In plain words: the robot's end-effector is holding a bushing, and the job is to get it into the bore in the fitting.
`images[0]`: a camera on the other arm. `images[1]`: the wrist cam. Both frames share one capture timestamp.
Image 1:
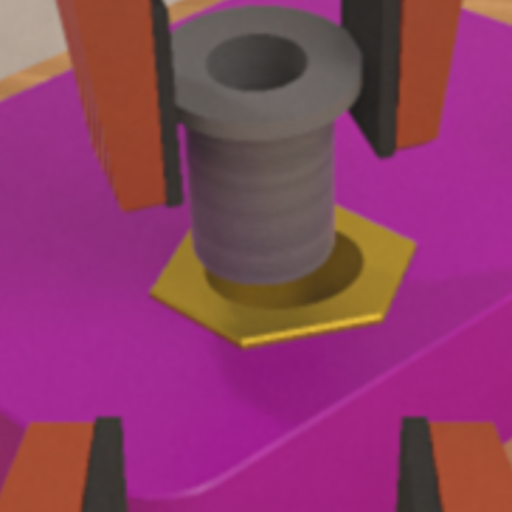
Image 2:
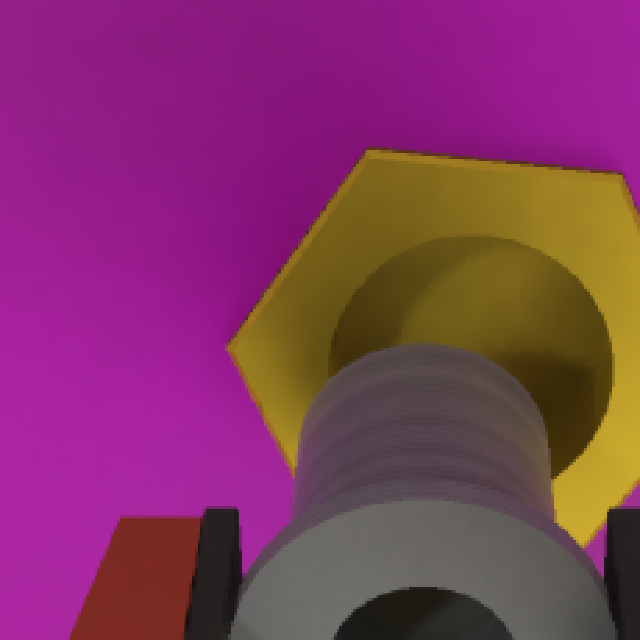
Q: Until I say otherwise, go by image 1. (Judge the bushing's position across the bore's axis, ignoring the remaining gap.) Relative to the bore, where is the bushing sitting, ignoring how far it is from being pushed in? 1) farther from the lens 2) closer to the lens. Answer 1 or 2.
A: 2

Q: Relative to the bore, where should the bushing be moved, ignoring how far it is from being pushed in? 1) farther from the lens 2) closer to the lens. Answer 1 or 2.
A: 1

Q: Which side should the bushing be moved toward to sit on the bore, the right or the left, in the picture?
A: right

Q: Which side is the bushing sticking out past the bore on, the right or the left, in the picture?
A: left

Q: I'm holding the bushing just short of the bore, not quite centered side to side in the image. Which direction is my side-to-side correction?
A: Rightward.

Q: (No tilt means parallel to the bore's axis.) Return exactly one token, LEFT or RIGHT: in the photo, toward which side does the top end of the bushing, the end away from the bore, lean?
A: RIGHT

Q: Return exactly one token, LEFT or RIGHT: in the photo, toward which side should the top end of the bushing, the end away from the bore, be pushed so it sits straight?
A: LEFT

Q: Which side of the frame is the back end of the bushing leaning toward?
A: Right

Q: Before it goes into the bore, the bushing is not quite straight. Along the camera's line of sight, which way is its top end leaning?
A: Toward the camera

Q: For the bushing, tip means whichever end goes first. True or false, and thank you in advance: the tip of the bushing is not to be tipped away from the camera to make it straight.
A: True

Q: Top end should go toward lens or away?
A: away
